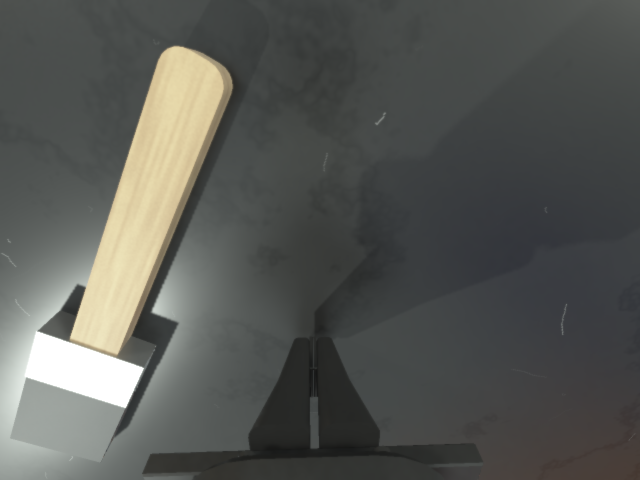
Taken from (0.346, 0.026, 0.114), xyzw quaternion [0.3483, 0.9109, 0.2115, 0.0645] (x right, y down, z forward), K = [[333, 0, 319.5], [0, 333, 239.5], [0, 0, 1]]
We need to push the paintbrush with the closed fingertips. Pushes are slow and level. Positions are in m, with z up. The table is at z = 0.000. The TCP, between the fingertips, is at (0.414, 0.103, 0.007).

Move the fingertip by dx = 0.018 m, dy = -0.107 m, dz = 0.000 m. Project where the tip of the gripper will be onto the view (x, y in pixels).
(51, 197)

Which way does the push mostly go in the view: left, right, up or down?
left

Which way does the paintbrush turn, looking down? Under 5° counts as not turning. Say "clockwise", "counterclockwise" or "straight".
counterclockwise
